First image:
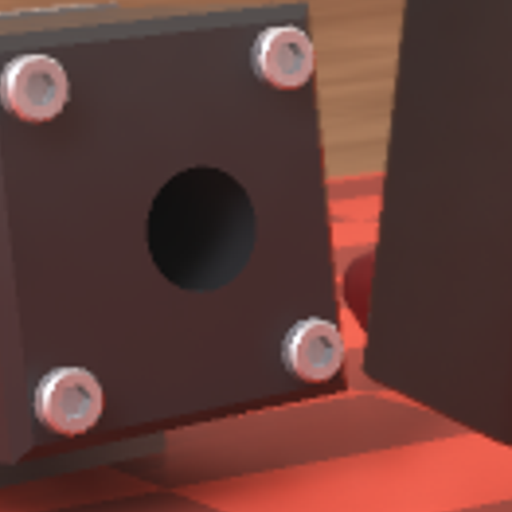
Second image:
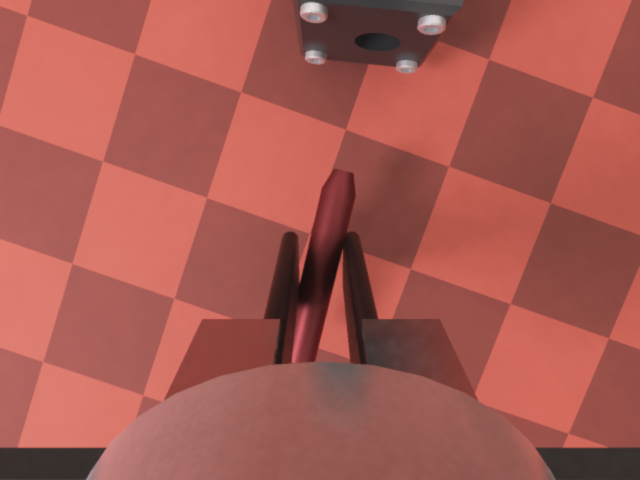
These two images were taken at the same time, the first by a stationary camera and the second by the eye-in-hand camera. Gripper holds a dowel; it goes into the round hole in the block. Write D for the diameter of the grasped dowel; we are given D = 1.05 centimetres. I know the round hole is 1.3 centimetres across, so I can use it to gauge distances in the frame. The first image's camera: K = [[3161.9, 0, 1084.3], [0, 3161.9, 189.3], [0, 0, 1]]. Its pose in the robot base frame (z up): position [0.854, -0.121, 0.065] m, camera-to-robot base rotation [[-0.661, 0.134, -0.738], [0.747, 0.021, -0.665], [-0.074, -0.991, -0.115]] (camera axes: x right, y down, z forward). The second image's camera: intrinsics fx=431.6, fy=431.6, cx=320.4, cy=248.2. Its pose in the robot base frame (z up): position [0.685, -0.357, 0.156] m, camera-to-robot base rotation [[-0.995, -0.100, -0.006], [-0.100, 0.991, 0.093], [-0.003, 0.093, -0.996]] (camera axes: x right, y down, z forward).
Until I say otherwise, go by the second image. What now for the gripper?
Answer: Tilt the dowel's back end 8 deg right and 4 deg to the near side, pivoting on its tip. Shift the dowel 5.8 mm right and 3.0 mm to the near side. Then slide it straight in.
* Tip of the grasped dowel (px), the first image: (370, 284)
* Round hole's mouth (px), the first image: (202, 229)
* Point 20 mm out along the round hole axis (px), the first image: (315, 235)
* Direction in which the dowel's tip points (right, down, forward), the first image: [-0.66, -0.11, 0.74]
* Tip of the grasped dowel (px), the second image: (343, 170)
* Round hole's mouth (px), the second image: (377, 42)
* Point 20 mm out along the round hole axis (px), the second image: (369, 114)
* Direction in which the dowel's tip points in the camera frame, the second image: [0.23, -0.96, -0.16]
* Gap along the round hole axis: 36.2 mm
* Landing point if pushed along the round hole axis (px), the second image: (356, 44)
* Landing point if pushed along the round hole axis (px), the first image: (158, 269)
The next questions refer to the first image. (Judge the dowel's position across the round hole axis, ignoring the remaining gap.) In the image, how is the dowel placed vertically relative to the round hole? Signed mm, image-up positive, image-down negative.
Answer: -4.4 mm
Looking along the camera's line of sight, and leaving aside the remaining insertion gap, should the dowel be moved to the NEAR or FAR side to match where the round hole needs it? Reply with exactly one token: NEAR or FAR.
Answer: FAR
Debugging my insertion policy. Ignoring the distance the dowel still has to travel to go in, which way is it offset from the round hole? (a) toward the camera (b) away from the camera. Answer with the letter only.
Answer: a
